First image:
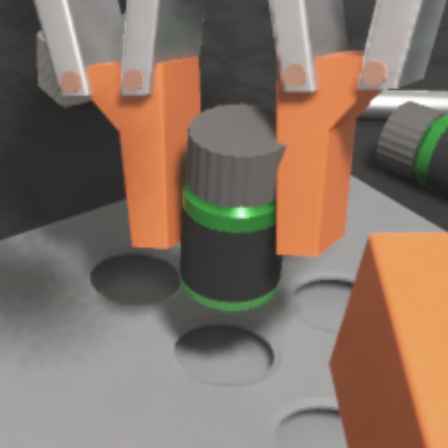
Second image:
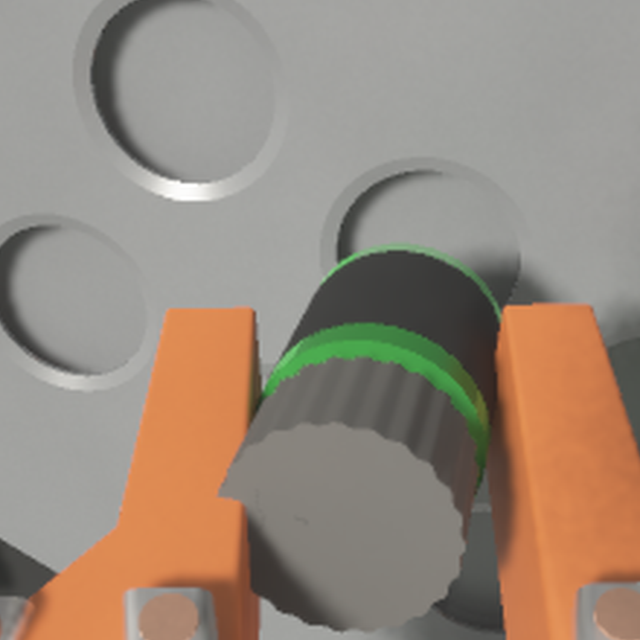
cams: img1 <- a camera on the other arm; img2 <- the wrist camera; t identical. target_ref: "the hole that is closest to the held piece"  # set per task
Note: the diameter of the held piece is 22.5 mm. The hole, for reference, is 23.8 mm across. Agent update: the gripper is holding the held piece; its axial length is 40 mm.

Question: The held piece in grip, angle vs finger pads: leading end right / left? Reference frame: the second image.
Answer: Right
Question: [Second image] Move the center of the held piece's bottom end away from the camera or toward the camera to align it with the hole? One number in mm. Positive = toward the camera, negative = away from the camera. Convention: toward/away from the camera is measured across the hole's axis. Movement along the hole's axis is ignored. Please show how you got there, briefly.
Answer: The second image: leading end at [407, 330], hole at [425, 262]
The first image: leading end at [229, 286], hole at [224, 349]
Let g be the gap along the axis, d the offset away from the second image's camera, and s the offset to the right in the second image
s ≈ 0.5 mm
In the second image it looks 7.9 mm out along the axis: 0.44 g + 0.9 d = 7.9
In the first image it looks 14.4 mm out along the axis: 0.79 g + 0.53 d + 0.31 s = 14.4
Solving: g = 18.1 mm, d = -0.1 mm
Answer: -0.1
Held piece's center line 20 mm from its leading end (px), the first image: [234, 213]
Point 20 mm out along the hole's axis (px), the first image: [231, 280]
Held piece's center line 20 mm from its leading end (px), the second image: [378, 414]
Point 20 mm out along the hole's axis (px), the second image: [400, 337]
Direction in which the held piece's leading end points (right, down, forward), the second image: [0.19, -0.48, 0.85]
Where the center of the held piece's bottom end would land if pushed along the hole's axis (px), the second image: [429, 262]
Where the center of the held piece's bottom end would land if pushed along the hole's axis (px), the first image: [222, 348]
